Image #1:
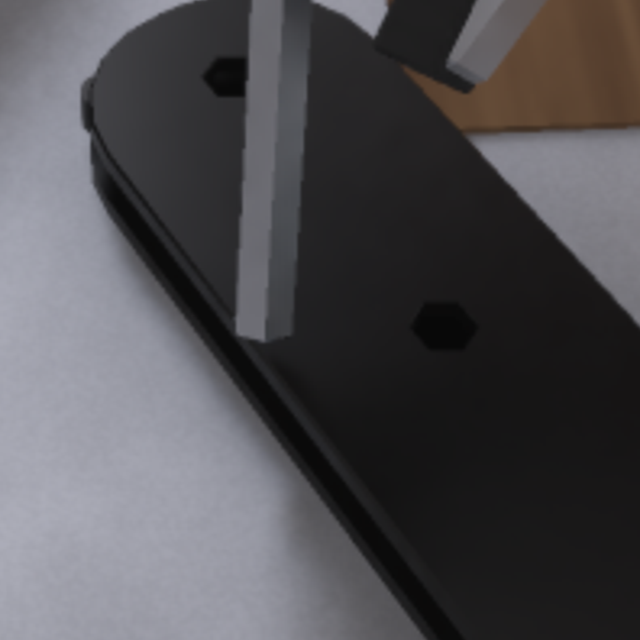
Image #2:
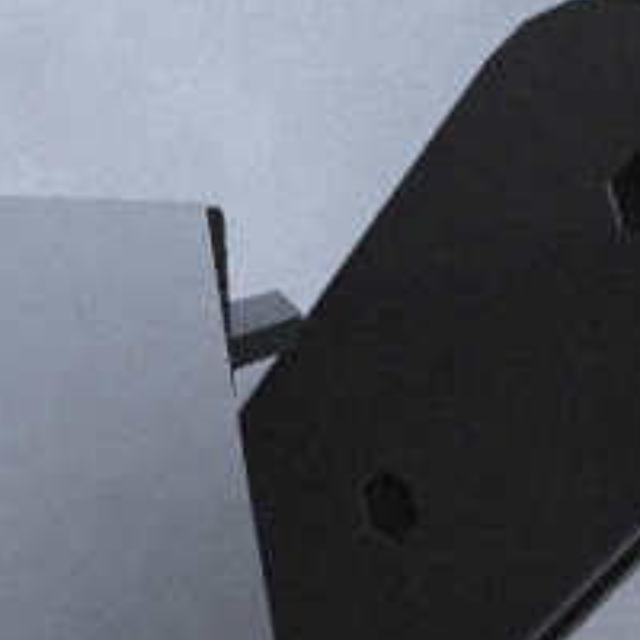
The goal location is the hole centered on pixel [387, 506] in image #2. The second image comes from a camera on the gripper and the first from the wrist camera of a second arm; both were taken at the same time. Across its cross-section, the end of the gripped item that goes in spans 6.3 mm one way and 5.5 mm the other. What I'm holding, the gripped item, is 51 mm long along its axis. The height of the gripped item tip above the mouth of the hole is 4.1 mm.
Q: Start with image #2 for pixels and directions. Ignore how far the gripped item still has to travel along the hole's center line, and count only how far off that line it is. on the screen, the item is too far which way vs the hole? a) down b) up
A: b
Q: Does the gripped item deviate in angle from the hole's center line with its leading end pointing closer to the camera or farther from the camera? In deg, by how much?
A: farther, 26.2°
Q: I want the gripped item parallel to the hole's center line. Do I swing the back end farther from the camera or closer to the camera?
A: farther
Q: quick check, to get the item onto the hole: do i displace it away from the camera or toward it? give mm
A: toward the camera, 3 mm
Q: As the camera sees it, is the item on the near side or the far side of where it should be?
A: the far side
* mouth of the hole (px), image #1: [444, 325]
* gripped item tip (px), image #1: [263, 330]
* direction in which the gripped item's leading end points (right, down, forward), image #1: [0.00, 0.90, 0.44]
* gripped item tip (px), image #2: [272, 322]
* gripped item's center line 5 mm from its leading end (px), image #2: [253, 328]
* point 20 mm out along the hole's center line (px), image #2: [224, 564]
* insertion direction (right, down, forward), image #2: [0.77, -0.17, 0.62]
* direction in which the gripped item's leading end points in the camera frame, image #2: [0.42, -0.09, 0.90]
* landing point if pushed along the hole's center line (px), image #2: [304, 314]
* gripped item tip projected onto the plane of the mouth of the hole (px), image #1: [261, 355]
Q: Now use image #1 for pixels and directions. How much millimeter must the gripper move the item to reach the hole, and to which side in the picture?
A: 18 mm to the right
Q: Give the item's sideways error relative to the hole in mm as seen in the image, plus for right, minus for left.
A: -18 mm
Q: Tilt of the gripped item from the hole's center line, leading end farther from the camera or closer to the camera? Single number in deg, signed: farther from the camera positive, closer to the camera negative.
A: -26.3
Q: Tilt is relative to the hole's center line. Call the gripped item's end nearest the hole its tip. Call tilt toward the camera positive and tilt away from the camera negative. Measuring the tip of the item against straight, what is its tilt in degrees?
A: +26.3°
